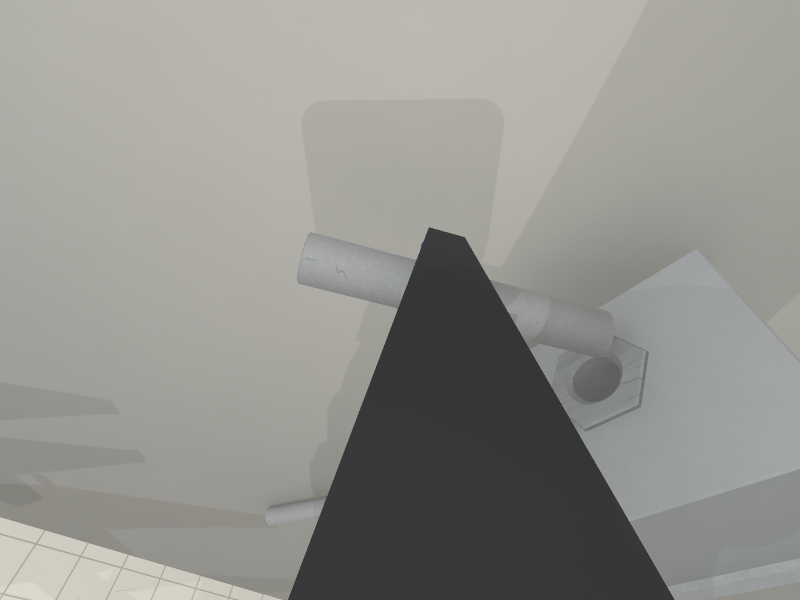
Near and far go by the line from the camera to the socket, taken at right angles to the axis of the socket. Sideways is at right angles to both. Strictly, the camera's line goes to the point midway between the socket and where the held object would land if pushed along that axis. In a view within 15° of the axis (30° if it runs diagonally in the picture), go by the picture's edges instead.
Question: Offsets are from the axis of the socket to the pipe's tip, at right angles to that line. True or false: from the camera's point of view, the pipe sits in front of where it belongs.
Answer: False
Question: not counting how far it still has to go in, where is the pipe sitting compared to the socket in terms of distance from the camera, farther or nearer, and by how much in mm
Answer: farther, 4.8 mm
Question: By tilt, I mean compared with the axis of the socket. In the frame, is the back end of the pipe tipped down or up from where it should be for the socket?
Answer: down
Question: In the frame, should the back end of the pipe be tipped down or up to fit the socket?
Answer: up
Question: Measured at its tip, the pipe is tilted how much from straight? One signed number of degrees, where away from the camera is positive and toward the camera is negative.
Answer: -10°
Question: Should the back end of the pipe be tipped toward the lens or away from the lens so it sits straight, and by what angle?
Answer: Toward the lens, 10°
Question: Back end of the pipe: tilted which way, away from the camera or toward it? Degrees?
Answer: Away from the camera, 10°
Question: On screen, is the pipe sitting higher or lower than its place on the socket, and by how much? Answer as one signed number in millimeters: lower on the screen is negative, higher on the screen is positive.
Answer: +7.4 mm
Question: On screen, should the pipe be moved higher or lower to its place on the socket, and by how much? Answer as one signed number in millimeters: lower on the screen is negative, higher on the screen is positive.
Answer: -7.4 mm
